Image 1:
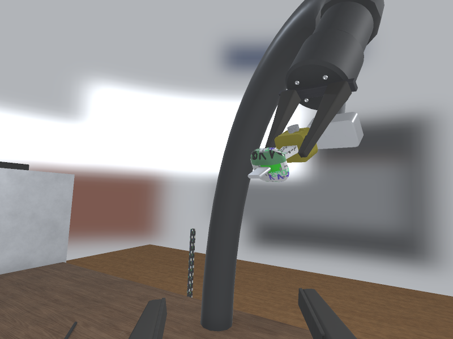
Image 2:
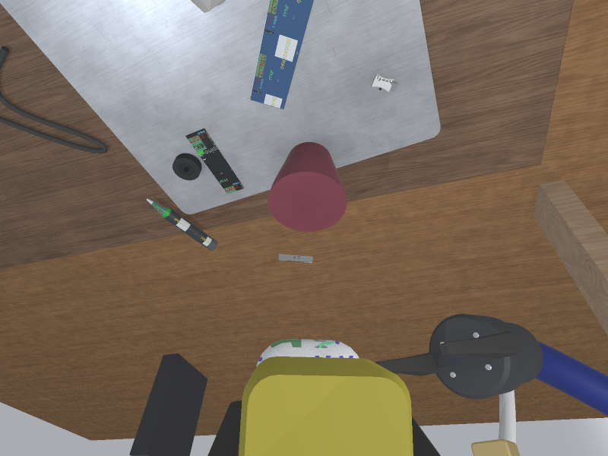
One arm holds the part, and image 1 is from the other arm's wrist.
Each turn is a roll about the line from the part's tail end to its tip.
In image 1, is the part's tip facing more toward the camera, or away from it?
Toward
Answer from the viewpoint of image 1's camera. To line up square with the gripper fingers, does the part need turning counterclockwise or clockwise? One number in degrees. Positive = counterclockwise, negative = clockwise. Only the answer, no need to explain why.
-5
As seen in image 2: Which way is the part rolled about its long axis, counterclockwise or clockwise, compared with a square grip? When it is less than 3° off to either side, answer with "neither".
Clockwise
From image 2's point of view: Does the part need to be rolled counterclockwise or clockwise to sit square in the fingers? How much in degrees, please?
Counterclockwise, 5°
